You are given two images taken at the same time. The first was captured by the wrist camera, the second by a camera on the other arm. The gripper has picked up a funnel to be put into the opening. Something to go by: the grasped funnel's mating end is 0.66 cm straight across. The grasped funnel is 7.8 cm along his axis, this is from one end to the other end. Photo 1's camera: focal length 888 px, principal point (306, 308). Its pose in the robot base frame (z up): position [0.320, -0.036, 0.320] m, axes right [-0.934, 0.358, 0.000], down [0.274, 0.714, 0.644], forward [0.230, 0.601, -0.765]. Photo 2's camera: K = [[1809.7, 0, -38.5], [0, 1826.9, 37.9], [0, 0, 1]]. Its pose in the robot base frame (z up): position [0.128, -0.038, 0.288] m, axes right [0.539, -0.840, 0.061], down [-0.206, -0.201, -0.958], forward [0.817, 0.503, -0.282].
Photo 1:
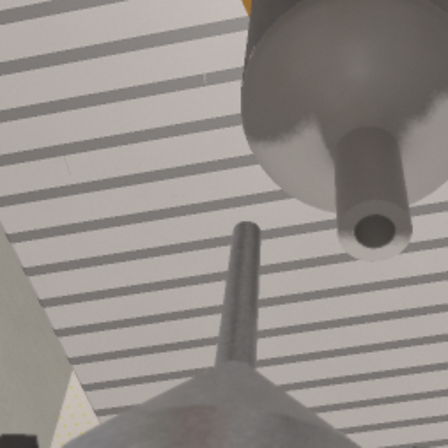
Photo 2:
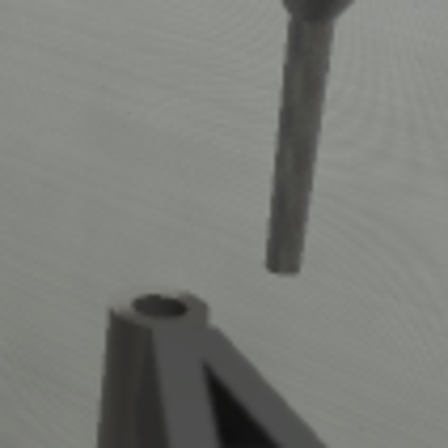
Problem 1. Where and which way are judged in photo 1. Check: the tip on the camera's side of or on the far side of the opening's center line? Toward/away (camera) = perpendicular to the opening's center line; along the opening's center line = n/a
camera's side

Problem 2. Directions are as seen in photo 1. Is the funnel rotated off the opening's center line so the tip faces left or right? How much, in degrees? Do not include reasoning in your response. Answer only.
0.0°
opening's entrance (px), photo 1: (374, 231)
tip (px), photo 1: (247, 232)
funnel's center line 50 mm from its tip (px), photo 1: (229, 433)
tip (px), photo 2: (282, 268)
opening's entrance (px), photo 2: (159, 306)
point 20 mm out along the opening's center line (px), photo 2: (173, 171)
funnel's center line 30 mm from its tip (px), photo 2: (305, 72)
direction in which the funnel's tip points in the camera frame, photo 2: [-0.06, 0.96, 0.28]
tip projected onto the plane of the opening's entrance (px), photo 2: (281, 274)
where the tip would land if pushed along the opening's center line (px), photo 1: (247, 229)
